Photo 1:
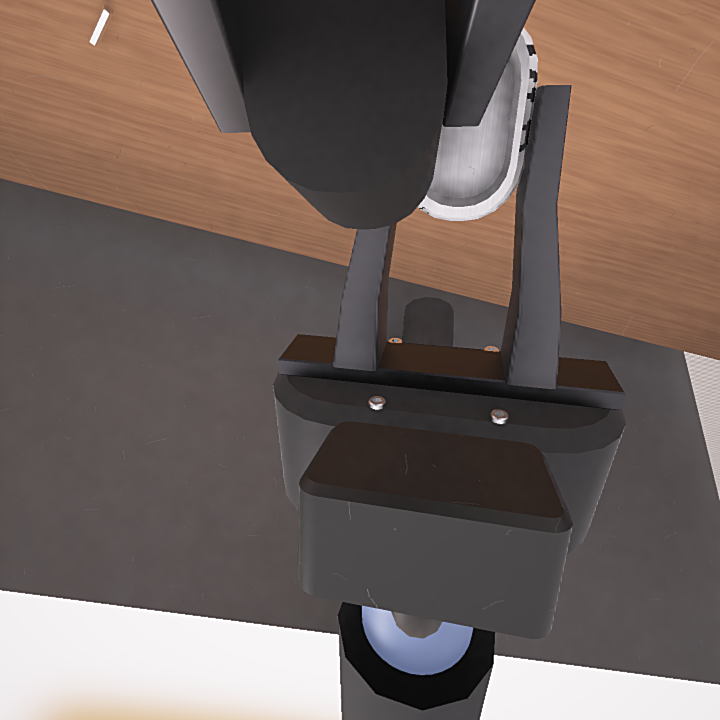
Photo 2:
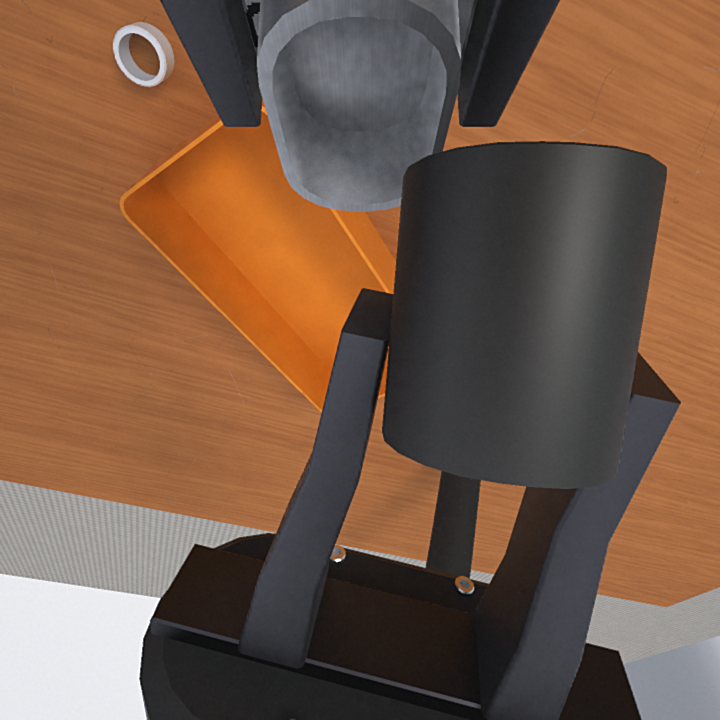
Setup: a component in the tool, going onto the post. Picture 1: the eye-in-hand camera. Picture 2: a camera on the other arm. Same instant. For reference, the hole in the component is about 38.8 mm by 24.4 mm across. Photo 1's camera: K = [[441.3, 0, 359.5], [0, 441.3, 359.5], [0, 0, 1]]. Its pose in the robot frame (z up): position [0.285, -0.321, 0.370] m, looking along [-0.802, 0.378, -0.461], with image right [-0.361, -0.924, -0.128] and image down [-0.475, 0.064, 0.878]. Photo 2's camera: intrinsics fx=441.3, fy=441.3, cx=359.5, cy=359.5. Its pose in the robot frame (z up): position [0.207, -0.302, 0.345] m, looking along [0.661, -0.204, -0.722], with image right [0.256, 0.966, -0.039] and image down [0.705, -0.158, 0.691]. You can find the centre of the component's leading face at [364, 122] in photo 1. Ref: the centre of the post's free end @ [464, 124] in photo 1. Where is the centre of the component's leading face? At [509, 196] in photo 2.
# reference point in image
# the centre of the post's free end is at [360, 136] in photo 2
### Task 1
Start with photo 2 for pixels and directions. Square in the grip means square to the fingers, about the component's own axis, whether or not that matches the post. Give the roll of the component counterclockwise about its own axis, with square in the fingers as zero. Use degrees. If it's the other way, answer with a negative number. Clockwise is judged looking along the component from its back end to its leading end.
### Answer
+1.5
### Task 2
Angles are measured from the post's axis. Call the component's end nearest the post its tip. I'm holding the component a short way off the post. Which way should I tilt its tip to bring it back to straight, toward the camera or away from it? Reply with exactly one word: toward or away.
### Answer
away
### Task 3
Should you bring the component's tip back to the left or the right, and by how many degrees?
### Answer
The left, 7.9°
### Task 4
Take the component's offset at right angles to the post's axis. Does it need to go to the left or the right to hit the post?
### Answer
left
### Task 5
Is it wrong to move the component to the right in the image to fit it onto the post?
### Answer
Yes
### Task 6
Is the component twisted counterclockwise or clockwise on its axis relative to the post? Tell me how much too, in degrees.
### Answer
Counterclockwise, 5.8°
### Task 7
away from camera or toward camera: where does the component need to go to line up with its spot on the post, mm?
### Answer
toward camera, 3.9 mm
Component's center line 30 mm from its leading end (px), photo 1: [341, 33]
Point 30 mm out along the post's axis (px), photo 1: [464, 123]
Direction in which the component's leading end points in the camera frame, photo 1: [0.12, -0.13, 0.99]
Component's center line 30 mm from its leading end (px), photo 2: [483, 415]
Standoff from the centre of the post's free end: 9.0 mm
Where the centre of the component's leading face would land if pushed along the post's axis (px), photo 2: [504, 137]
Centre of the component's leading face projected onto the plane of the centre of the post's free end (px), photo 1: [372, 123]
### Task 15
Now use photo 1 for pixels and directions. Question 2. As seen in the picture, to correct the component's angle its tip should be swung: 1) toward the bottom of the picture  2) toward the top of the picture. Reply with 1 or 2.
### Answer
2
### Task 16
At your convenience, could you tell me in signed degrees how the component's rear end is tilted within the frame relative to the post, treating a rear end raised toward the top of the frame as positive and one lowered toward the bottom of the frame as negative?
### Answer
+20.5°
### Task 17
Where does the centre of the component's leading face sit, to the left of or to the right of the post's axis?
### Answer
Left
